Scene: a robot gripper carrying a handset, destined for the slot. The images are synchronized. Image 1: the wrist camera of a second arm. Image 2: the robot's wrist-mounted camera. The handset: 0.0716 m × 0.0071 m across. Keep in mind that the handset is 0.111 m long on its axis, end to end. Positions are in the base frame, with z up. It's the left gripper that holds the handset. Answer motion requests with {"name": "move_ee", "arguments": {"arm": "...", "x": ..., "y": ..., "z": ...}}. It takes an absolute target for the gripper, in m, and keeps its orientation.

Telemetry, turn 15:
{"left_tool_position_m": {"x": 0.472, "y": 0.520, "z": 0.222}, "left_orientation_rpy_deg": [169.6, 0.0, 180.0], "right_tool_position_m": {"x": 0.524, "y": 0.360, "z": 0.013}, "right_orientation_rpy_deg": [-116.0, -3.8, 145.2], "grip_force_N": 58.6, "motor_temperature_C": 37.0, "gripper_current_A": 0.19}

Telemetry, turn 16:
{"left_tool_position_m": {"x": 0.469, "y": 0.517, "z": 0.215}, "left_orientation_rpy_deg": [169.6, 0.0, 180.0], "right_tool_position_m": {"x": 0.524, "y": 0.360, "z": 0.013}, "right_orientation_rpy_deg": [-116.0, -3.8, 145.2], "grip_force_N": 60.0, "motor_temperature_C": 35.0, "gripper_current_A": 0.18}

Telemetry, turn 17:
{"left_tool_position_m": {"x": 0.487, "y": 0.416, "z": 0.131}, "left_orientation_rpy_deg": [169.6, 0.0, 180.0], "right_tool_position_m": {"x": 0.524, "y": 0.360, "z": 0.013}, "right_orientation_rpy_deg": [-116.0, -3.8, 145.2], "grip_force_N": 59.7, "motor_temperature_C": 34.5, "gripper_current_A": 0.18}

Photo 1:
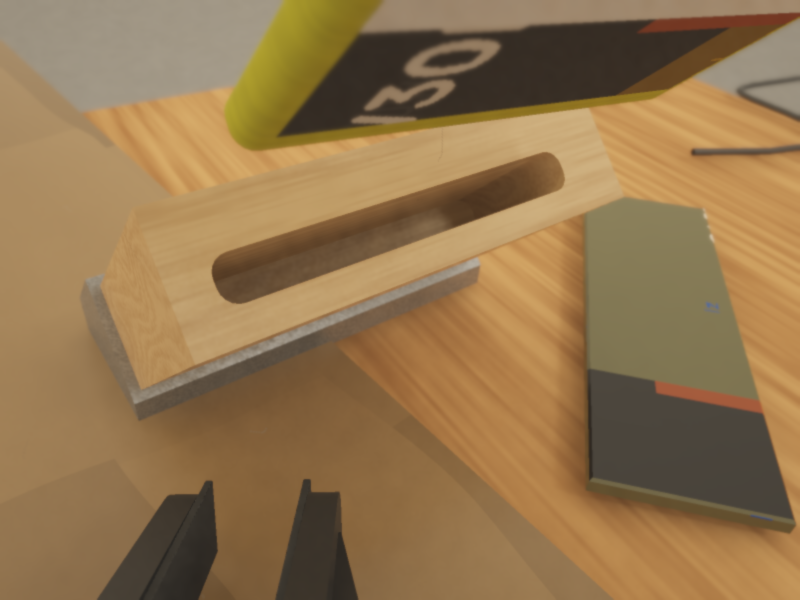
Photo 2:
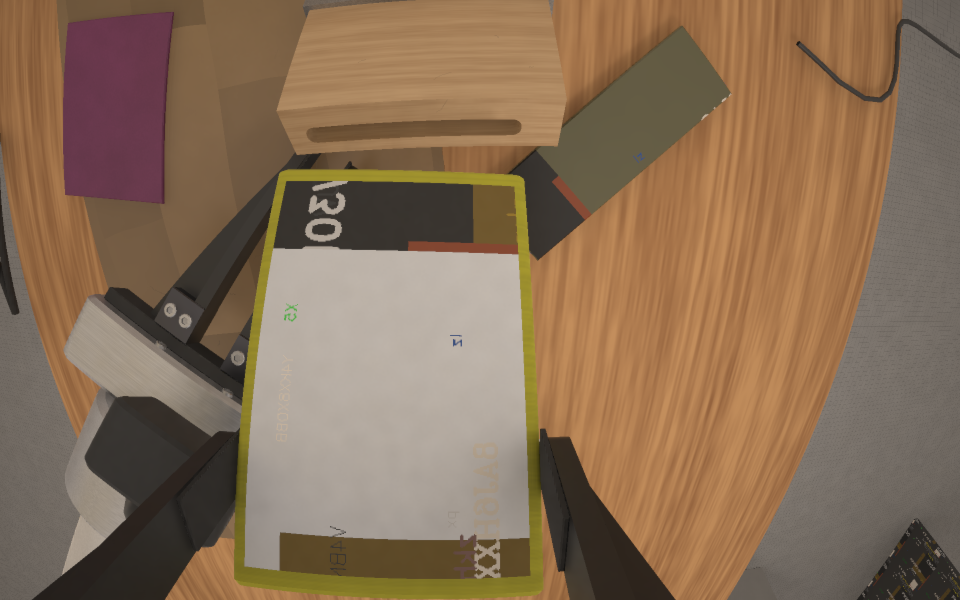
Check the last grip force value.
59.7 N

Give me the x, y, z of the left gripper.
{"x": 0.487, "y": 0.416, "z": 0.131}
